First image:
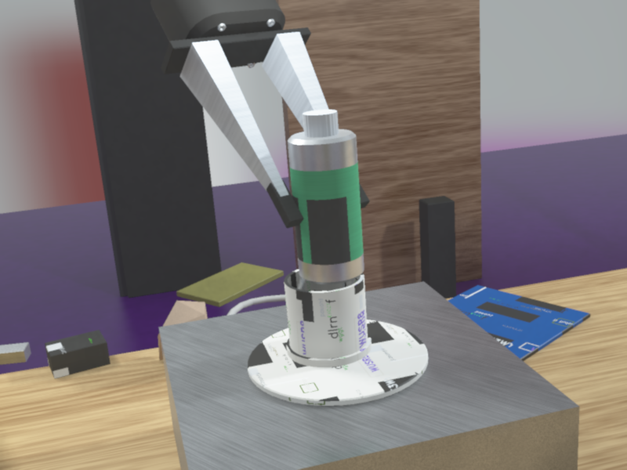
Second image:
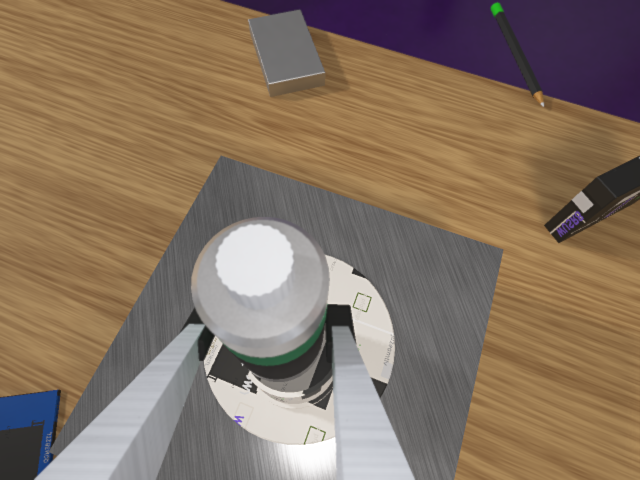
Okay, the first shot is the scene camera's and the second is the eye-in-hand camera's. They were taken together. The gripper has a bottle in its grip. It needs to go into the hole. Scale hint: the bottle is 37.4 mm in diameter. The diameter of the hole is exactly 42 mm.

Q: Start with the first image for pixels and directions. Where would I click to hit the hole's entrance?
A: [324, 277]

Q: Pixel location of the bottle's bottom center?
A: [331, 273]

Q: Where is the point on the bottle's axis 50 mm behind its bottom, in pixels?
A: [325, 189]

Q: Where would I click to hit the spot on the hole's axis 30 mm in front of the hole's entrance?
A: [320, 227]

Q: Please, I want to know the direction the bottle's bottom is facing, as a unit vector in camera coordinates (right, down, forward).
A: [0.08, 0.95, 0.29]

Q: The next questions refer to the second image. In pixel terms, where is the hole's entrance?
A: [290, 341]

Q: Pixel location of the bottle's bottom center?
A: [280, 337]

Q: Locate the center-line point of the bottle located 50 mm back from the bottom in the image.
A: [270, 306]

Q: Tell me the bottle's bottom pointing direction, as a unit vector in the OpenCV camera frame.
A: [-0.01, 0.42, 0.91]

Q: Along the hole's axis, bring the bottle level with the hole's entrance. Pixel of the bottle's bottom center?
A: [280, 338]

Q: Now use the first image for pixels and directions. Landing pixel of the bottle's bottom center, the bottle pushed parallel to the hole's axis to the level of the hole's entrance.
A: [332, 276]

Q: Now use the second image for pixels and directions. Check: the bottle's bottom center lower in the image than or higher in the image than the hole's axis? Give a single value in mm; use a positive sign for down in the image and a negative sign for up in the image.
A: -1.5

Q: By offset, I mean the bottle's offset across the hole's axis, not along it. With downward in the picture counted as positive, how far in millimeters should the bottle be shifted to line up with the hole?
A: +1.5 mm

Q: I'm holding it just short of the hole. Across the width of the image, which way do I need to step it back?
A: To the right.

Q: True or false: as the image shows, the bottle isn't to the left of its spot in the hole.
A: False
